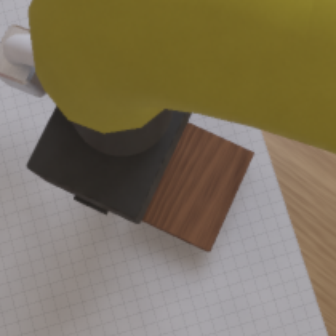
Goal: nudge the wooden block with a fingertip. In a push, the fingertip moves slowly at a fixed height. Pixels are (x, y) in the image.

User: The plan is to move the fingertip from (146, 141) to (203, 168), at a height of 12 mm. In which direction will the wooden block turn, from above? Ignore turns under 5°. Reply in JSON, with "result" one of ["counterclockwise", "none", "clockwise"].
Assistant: {"result": "clockwise"}
